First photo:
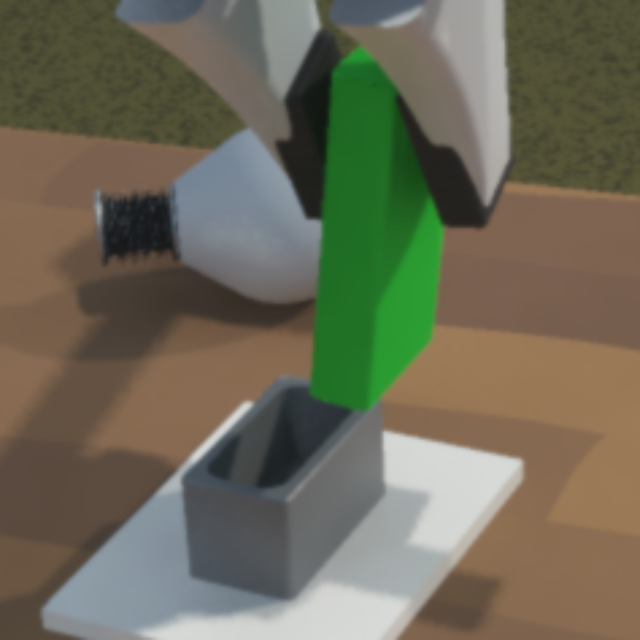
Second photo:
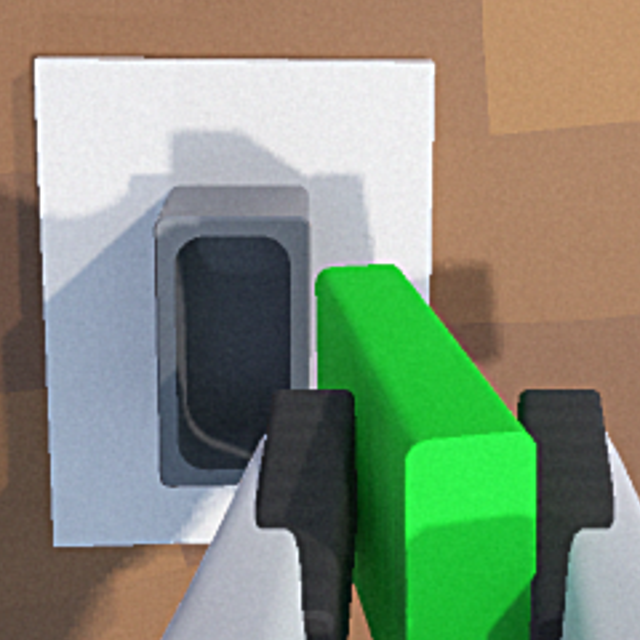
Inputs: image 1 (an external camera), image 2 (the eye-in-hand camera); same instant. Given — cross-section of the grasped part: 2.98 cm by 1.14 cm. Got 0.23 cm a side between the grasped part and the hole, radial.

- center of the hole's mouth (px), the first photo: (283, 435)
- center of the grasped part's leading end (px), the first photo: (372, 365)
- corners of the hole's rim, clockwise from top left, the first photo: (287, 382), (365, 398), (278, 492), (198, 474)
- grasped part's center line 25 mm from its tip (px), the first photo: (383, 236)
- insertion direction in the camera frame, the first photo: [0.07, 0.83, 0.55]
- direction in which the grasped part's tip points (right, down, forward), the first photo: [-0.05, 0.82, 0.58]
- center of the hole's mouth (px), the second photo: (233, 354)
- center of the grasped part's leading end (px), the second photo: (361, 377)
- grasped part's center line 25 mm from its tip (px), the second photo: (397, 450)
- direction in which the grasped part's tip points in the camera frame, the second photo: [-0.22, -0.17, 0.96]
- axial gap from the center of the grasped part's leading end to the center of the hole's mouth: 16.6 mm
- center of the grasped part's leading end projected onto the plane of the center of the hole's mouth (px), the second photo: (355, 335)
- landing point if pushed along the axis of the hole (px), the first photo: (375, 447)
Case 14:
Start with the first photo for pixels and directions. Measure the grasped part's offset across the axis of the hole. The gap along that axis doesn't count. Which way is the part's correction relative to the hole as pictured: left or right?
Left
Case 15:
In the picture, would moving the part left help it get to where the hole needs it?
Yes
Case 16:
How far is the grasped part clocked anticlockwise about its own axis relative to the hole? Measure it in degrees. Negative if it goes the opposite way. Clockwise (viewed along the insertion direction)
1
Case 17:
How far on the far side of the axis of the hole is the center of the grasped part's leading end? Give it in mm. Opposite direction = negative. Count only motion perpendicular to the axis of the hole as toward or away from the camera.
-5.8
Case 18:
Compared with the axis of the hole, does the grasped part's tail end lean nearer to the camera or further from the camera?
nearer
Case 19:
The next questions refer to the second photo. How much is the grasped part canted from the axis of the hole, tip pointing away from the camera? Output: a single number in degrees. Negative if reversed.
1
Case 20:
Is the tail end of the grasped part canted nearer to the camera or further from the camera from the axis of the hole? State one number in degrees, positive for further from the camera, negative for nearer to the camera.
-1
